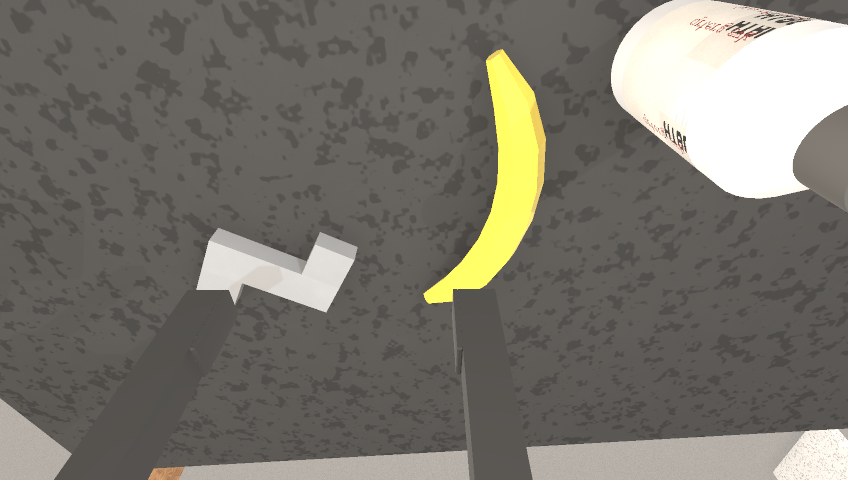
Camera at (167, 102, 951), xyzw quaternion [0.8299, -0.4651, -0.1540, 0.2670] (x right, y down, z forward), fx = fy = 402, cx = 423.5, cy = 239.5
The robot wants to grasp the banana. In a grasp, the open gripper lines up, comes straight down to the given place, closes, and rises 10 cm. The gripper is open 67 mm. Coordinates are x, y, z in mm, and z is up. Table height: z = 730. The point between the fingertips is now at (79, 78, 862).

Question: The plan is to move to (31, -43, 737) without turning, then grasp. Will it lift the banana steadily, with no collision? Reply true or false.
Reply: false
